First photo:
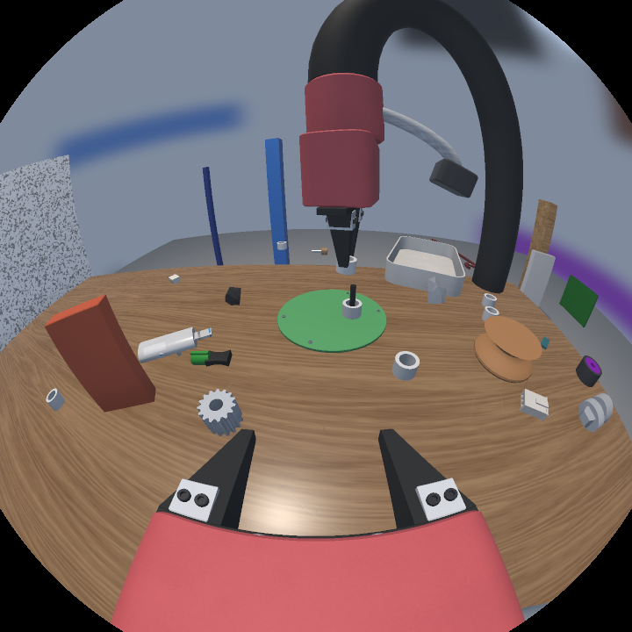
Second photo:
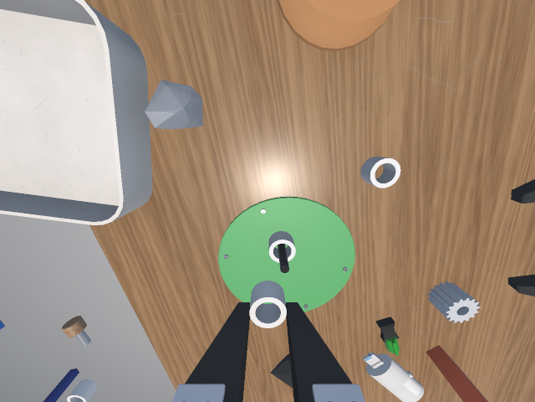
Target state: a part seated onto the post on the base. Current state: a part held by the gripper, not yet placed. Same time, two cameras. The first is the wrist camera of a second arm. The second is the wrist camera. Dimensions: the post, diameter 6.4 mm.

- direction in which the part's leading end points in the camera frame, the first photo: [-0.04, 0.81, 0.58]
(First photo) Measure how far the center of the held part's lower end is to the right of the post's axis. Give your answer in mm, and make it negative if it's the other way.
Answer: -9.1
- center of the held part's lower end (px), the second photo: (267, 294)
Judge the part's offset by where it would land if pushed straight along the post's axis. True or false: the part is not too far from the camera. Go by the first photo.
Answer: False
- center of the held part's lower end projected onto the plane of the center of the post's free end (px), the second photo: (267, 282)
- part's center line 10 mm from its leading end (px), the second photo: (267, 306)
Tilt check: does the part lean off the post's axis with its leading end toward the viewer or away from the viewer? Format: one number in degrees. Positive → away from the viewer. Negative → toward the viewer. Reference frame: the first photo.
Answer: +2
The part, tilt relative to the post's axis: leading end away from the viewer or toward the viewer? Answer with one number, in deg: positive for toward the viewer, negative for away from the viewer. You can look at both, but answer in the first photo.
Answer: -2
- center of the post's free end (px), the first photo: (353, 285)
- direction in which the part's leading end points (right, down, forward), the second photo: [-0.01, -0.23, 0.97]
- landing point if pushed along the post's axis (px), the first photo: (345, 279)
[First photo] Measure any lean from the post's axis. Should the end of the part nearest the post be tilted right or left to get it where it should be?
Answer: right
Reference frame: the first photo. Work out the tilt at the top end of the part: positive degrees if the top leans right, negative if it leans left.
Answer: +4°
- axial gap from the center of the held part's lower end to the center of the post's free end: 10.7 mm
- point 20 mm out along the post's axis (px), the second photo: (288, 291)
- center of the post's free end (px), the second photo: (284, 269)
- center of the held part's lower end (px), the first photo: (345, 270)
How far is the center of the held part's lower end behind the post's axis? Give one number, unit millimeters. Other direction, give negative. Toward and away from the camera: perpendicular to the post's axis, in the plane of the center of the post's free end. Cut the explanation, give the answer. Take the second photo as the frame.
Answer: +10.5
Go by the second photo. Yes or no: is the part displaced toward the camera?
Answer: No
